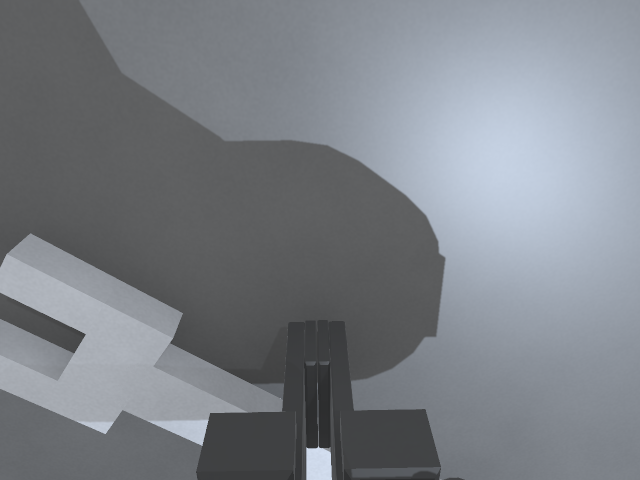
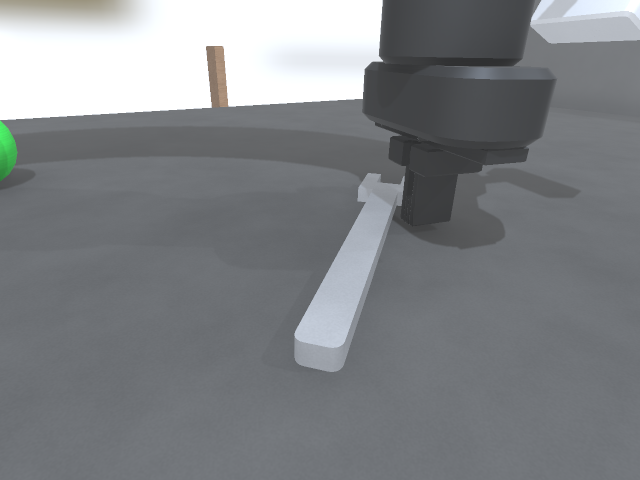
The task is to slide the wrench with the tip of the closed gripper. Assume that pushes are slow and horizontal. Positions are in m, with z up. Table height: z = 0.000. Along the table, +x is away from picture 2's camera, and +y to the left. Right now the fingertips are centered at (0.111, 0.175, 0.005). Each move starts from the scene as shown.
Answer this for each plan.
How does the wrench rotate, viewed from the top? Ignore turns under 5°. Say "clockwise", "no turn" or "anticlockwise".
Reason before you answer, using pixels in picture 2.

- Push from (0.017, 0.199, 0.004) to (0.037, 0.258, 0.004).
Center of mass: (371, 226)
Path: (418, 329) to (247, 294)
Looking along the push, its line passes 0.078 m left of the center of mass.
Pushing on the left turns it clockwise.
Answer: clockwise

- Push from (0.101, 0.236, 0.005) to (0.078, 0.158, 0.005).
Center of mass: (371, 226)
Path: (311, 225) to (478, 247)
Looking along the push, its line passes 0.009 m right of the center of mass.
Pushing on the right turns it counterclockwise.
Answer: anticlockwise

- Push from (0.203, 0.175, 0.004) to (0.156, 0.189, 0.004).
Center of mass: (371, 226)
Path: (395, 173) to (386, 193)
Looking along the push, its line passes 0.001 m right of the center of mass.
That leaves almost no lever to turn it.
Answer: no turn

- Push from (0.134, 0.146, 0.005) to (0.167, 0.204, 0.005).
Center of mass: (371, 226)
Path: (464, 205) to (360, 187)
Looking along the push, its line passes 0.057 m right of the center of mass.
Pushing on the right turns it counterclockwise.
Answer: anticlockwise

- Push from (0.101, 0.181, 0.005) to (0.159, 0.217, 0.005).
Center of mass: (371, 226)
Path: (417, 227) to (342, 190)
Looking along the push, its line passes 0.020 m right of the center of mass.
Pushing on the right turns it counterclockwise.
Answer: anticlockwise

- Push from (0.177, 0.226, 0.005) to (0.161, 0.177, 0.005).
Center of mass: (371, 226)
Path: (327, 181) to (403, 190)
Looking along the push, its line passes 0.066 m left of the center of mass.
Pushing on the left turns it clockwise.
Answer: clockwise

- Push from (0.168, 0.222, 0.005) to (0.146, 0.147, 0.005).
Center of mass: (371, 226)
Path: (334, 186) to (456, 199)
Looking along the push, its line passes 0.059 m left of the center of mass.
Pushing on the left turns it clockwise.
Answer: clockwise

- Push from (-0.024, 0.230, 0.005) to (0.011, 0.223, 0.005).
Center of mass: (371, 226)
Path: (324, 441) to (347, 341)
The line of the push goes through the center of mass.
That leaves almost no lever to turn it.
Answer: no turn
